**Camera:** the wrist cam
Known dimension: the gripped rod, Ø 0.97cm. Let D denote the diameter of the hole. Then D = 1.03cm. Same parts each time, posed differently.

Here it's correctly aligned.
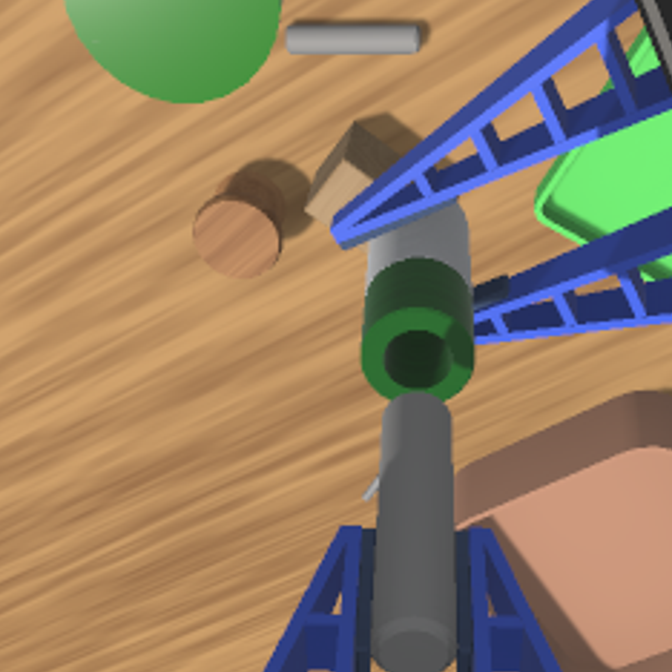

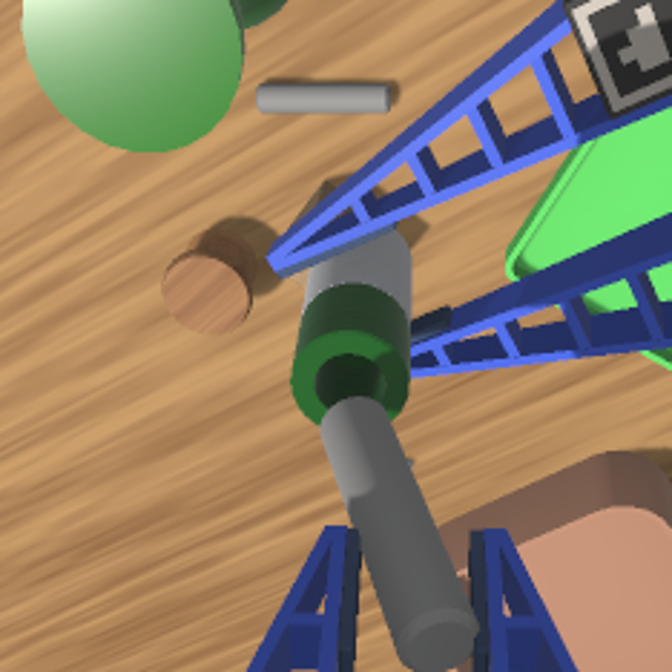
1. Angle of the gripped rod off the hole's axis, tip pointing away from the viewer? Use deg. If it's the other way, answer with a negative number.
-1

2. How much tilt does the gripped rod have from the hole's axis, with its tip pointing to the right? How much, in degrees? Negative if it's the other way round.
-15

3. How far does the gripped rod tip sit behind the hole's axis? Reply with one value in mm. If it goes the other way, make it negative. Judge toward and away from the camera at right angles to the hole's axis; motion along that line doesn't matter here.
1.0
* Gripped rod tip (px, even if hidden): [353, 423]
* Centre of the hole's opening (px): [350, 385]
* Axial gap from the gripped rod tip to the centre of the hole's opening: 8.5 mm

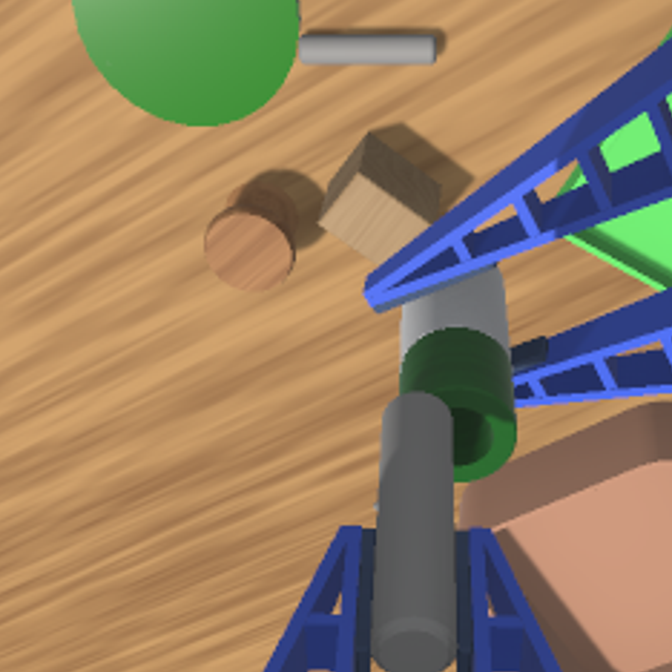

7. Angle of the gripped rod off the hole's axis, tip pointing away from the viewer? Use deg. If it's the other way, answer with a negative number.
1

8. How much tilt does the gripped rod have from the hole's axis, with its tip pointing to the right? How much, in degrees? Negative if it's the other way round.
0

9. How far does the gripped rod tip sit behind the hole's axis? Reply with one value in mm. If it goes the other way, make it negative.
-5.1
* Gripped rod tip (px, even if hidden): [417, 417]
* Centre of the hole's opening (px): [457, 437]
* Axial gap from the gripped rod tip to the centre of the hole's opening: 2.1 mm

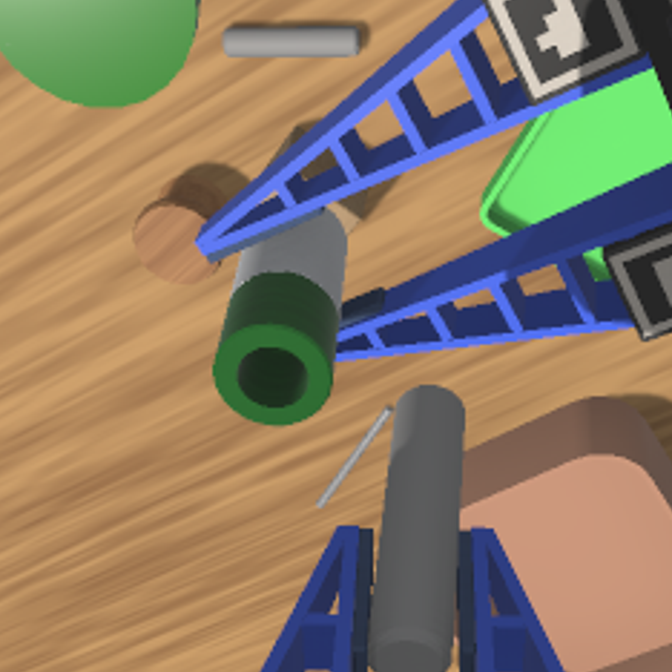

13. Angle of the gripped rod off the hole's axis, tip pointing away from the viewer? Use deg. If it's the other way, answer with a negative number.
-4

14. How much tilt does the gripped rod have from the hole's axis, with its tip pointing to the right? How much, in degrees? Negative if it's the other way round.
3

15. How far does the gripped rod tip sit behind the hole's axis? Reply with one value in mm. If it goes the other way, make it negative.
-2.7
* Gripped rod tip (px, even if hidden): [430, 408]
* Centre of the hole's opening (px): [272, 377]
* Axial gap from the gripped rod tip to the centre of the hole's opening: 8.1 mm

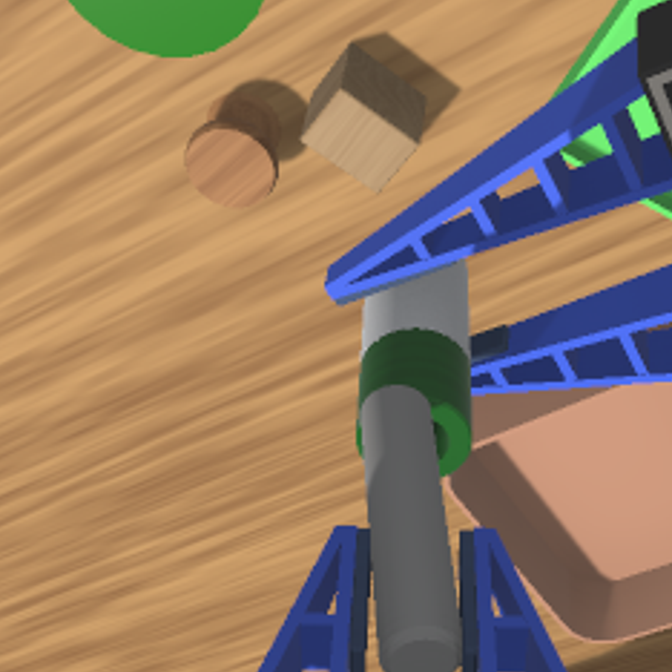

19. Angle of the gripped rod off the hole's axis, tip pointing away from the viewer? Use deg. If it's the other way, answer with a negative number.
4

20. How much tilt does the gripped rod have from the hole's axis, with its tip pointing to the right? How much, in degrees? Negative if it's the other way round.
-5

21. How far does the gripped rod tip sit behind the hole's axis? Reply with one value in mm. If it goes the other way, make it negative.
-9.7
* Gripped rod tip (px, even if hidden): [395, 409]
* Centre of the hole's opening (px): [414, 442]
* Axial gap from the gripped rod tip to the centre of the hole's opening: 4.0 mm

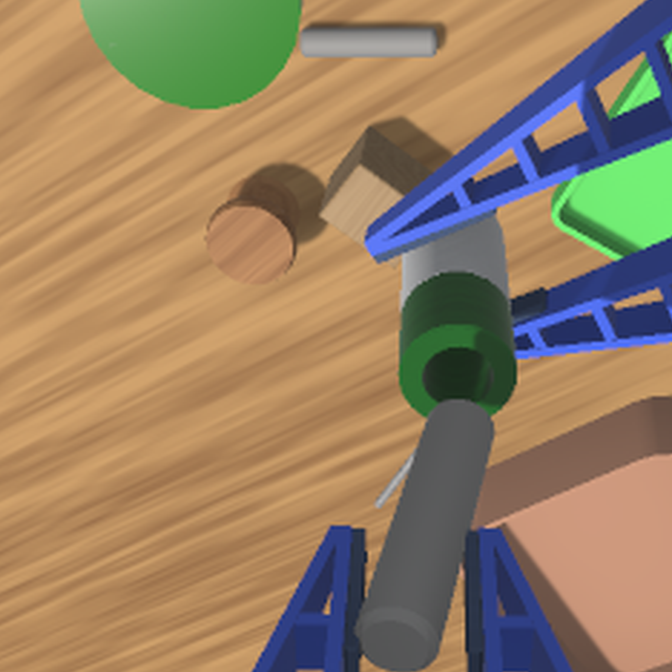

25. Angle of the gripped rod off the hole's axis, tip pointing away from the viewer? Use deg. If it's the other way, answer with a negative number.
3

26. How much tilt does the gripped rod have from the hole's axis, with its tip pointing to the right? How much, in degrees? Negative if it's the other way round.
10

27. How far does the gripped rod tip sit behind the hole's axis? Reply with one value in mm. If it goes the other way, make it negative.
2.1
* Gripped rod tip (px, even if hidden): [461, 425]
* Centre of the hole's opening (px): [457, 377]
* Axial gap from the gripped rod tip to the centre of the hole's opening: 9.1 mm
